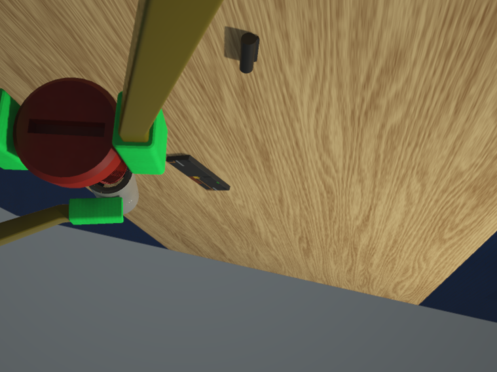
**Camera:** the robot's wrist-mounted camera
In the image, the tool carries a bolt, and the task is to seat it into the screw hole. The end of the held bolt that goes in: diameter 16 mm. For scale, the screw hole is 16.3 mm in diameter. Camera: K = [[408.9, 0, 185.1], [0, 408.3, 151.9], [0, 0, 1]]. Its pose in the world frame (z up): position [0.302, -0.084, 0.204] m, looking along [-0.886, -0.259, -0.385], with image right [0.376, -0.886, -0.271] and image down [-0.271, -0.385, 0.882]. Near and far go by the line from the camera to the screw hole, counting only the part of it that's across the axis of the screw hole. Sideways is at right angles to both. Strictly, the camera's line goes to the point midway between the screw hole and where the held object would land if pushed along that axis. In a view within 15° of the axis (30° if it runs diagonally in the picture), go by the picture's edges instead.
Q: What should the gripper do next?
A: Tilt the bolt's tail end 6 degrees right and 4 degrees to the far side, pivoting on its tip. Move the bolt 1.0 mm left and 5.2 mm to the far side. Then slide it straight in.
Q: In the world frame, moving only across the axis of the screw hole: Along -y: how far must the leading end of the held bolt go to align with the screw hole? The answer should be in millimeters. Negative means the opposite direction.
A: -4.1
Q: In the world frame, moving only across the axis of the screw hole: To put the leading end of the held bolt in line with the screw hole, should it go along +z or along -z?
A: -z
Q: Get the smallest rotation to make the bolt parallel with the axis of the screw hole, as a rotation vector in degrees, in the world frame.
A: [-2, 7, -2]
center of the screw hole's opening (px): x=107, y=169
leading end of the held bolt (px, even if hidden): x=108, y=165
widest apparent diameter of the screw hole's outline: 35 px
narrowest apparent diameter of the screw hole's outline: 33 px
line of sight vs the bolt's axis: 14 degrees
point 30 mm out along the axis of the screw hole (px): x=98, y=149
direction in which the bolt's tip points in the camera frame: [0.00, 0.20, 0.98]
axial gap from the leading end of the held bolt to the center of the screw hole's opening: 21.2 mm
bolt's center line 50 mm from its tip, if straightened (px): x=89, y=120
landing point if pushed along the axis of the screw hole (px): x=114, y=178
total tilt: 7 degrees
